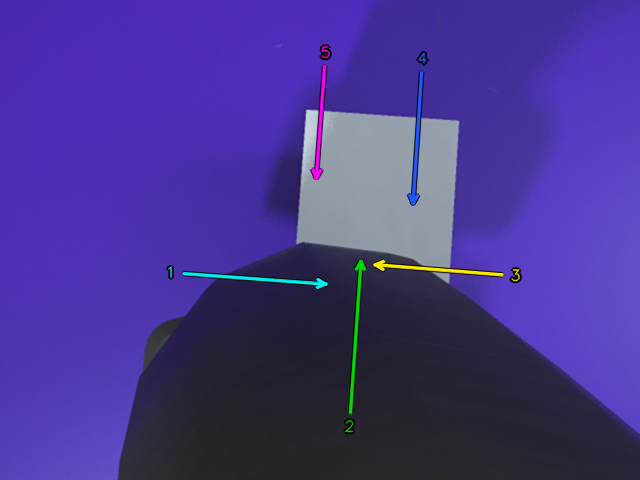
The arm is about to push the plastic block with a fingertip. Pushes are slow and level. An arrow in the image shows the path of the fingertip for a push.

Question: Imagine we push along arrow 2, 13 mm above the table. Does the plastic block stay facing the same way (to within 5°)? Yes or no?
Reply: Yes
